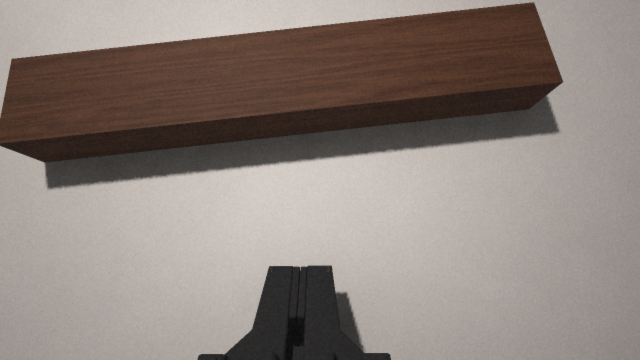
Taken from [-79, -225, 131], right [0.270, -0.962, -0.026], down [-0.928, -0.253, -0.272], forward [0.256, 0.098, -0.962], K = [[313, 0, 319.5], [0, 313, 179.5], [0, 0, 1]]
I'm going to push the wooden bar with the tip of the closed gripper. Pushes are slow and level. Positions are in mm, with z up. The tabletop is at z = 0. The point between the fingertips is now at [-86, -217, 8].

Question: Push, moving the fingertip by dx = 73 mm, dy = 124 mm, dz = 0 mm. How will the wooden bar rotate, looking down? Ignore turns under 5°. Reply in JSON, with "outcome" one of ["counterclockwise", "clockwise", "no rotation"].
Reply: {"outcome": "clockwise"}

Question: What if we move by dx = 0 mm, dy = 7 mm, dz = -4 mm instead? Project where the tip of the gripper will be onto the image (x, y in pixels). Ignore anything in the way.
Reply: [286, 277]

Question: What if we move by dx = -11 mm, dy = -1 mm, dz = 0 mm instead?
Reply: [294, 313]

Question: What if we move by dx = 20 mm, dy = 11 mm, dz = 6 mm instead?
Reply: [288, 220]

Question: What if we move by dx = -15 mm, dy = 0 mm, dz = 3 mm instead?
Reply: [288, 325]
